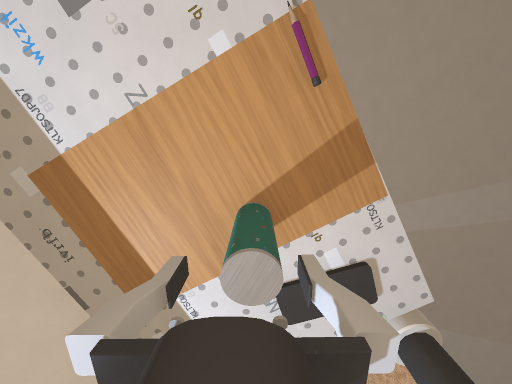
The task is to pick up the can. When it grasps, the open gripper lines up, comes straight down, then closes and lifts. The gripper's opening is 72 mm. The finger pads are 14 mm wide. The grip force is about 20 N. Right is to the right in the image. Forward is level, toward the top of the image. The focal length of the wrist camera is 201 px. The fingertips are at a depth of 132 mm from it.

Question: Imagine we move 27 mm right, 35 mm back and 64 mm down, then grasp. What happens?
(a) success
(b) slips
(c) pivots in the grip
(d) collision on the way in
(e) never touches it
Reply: d

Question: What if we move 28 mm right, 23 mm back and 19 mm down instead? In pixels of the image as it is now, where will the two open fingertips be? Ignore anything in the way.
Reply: (234, 276) and (327, 275)

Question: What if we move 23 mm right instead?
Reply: (223, 265) and (333, 264)

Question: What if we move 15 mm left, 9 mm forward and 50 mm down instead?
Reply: (189, 222) and (270, 221)

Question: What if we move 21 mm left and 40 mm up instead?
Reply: (113, 317) and (268, 315)

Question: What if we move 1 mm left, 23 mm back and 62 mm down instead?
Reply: (209, 247) and (282, 246)

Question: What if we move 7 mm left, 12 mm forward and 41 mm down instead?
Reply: (194, 223) and (280, 222)

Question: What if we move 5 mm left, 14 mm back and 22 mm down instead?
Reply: (192, 264) and (285, 263)

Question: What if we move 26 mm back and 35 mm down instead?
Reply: (204, 267) and (287, 266)
